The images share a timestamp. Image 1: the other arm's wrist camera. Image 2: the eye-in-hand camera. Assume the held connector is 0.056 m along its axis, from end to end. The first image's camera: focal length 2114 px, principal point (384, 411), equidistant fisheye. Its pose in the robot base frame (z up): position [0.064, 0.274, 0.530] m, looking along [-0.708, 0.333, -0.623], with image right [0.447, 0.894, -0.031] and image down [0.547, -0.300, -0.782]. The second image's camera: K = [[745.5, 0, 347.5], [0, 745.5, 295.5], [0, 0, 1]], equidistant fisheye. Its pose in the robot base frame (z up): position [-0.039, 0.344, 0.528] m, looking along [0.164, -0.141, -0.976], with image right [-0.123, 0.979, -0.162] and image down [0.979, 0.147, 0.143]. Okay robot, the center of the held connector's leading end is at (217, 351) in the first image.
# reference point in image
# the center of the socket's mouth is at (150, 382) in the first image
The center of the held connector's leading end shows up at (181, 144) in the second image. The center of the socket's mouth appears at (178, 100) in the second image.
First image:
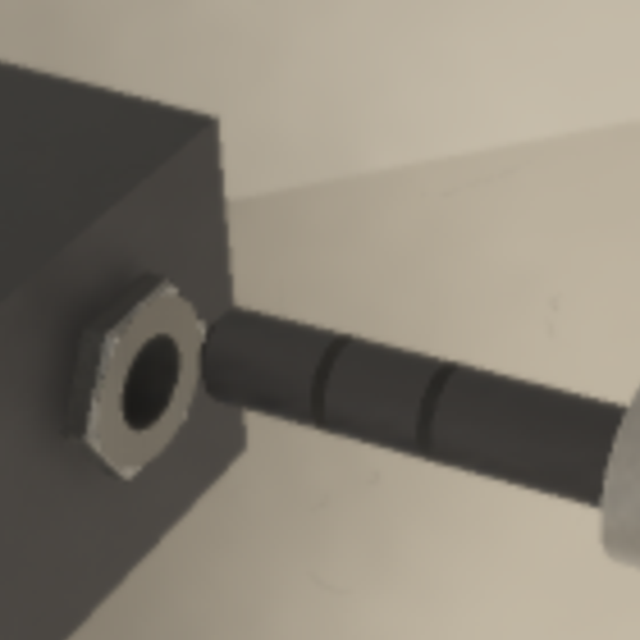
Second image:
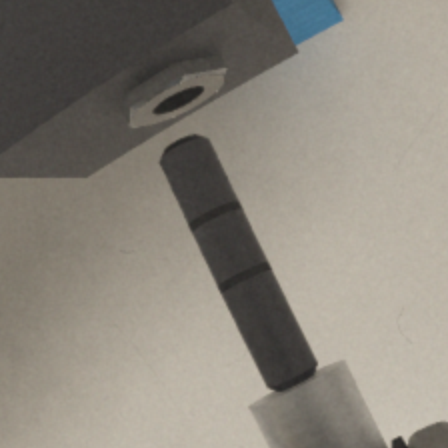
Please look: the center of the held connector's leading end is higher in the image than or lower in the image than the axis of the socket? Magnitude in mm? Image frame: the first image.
3.4 mm higher
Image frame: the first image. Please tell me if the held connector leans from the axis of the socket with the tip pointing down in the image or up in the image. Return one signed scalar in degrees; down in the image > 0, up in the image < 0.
+3
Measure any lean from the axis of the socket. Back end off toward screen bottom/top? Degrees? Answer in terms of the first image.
Toward screen top, 3°
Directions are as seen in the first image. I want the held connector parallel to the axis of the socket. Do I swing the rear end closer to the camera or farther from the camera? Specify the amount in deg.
2° farther
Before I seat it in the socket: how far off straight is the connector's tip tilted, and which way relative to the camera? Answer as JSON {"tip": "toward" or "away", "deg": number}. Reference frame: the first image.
{"tip": "away", "deg": 2}
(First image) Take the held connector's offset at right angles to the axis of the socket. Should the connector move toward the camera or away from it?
away
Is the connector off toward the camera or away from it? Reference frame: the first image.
toward
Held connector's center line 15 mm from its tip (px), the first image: (419, 405)
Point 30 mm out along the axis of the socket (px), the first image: (548, 517)
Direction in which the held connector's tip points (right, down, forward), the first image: [-0.87, -0.24, 0.43]
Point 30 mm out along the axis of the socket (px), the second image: (287, 322)
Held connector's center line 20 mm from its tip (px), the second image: (256, 302)
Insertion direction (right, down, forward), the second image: [-0.45, -0.89, -0.06]
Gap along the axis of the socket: 6.2 mm
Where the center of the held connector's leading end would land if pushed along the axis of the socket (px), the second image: (159, 97)
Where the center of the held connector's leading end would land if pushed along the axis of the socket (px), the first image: (140, 325)
